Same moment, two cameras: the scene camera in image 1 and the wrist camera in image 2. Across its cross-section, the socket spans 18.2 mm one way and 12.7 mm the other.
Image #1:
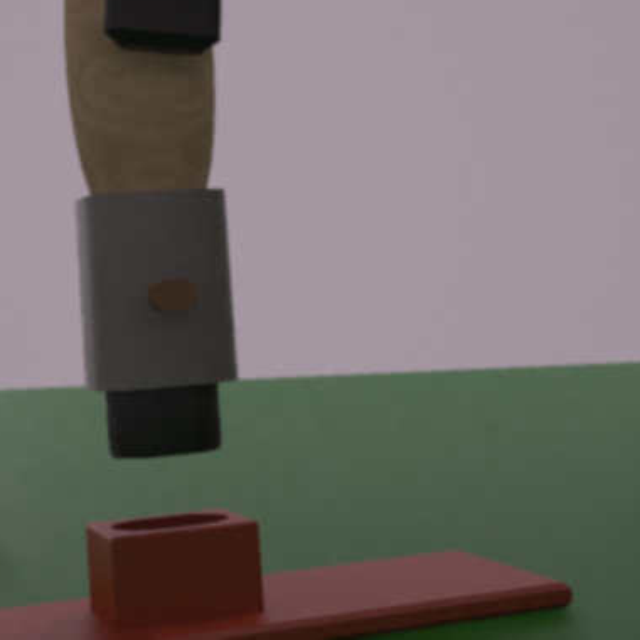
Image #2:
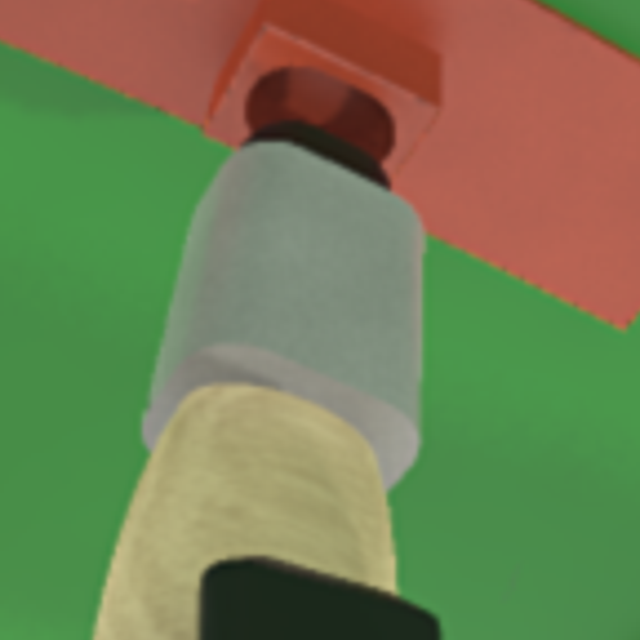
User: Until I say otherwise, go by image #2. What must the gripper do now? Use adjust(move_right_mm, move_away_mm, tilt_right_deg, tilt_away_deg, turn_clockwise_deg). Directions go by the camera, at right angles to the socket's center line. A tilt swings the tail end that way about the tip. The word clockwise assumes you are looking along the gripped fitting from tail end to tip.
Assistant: adjust(0.0, 0.0, 0, 0, -1)
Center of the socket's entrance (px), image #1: [170, 521]
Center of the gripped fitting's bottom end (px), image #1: [166, 452]
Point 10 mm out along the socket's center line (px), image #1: [166, 455]
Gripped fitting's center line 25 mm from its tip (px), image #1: [155, 288]
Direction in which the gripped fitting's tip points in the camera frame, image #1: [0.07, 0.99, -0.09]
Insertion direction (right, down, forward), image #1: [0.07, 0.99, -0.09]
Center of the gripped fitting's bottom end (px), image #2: [314, 174]
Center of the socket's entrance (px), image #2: [320, 123]
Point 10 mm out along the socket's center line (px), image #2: [314, 172]
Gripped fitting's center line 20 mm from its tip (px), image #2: [298, 293]
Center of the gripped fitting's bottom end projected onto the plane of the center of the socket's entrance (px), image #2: [320, 123]
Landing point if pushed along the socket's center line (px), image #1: [170, 521]
